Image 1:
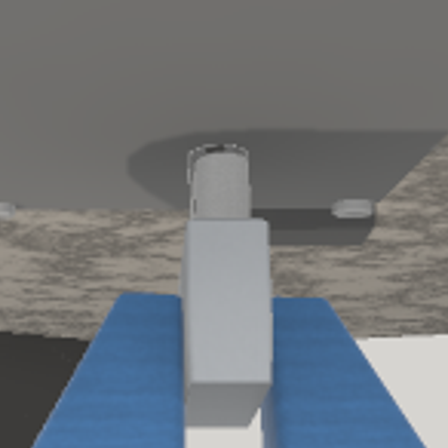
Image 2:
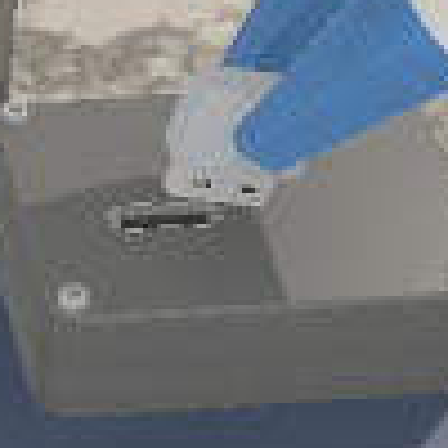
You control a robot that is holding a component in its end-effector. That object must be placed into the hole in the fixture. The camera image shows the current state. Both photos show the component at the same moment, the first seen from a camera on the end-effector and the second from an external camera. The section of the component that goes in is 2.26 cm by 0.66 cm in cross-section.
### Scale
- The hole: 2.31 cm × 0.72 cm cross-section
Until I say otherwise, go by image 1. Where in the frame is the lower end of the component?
(216,189)
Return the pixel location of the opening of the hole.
(215,167)
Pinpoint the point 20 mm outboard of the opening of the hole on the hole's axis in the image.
(217,308)
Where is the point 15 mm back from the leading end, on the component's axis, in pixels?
(219,298)
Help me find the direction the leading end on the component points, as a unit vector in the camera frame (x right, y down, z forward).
[0.01, -0.93, 0.36]
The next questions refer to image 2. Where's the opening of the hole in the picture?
(165,215)
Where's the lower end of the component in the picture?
(213,192)
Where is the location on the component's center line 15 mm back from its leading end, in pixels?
(240,137)
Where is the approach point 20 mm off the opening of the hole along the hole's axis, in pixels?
(179,141)
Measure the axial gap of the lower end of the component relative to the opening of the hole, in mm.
5
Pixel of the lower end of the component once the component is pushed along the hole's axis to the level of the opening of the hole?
(210,211)
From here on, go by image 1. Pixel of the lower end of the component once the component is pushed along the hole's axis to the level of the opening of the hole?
(216,150)
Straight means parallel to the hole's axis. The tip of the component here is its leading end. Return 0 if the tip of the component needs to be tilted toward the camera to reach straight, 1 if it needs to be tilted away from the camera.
0
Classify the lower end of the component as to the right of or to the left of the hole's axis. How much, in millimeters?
0 mm
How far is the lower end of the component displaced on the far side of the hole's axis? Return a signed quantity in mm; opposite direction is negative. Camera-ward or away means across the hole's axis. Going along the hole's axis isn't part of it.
-9
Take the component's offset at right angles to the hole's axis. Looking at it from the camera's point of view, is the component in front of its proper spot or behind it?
front
